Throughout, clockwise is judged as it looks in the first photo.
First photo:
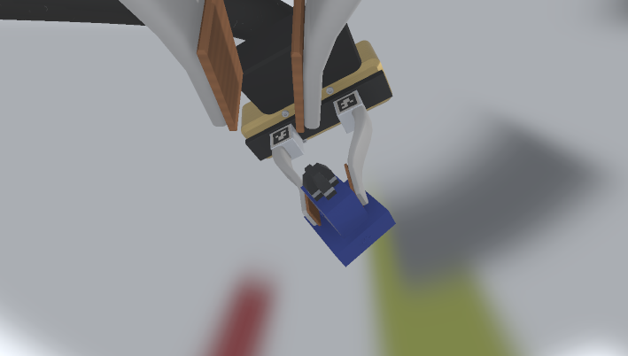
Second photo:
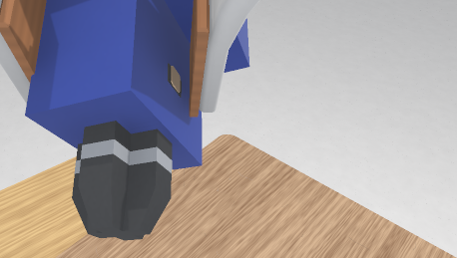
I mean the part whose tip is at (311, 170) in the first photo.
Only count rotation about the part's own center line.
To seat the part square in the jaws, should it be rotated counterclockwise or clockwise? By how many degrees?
clockwise, 24°
